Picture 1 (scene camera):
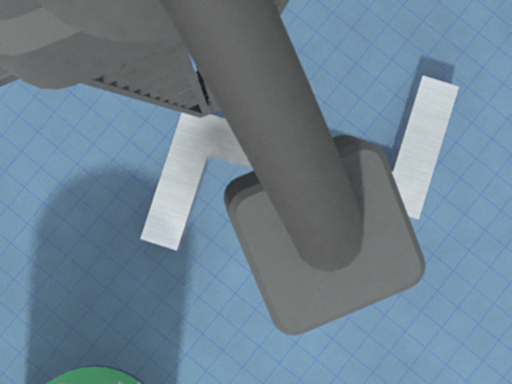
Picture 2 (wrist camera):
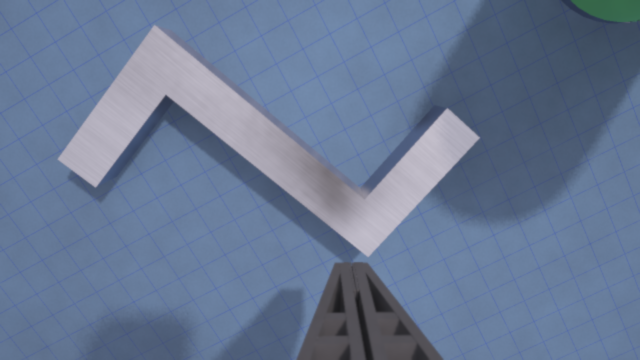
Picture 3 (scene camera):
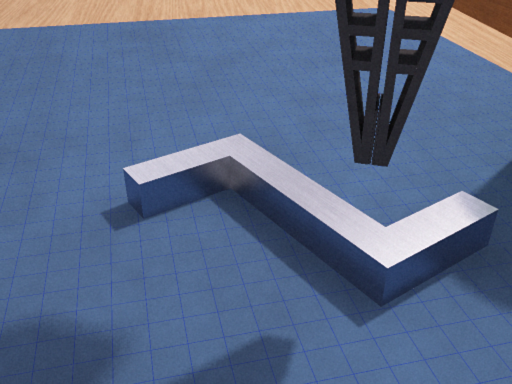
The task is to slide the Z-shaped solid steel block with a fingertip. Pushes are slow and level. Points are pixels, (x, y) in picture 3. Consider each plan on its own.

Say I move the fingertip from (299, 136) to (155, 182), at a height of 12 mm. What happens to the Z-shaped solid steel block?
It slides, and turns counterclockwise by about 35° (seen from above).

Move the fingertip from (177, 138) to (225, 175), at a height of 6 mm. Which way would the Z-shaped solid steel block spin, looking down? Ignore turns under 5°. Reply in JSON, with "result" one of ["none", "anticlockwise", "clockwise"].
{"result": "none"}

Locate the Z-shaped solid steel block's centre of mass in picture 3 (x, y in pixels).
(298, 205)

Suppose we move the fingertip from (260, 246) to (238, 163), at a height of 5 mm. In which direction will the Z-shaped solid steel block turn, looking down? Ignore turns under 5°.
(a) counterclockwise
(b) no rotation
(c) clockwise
c

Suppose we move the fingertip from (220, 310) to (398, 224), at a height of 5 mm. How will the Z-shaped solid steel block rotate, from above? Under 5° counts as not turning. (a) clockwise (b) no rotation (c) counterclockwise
c
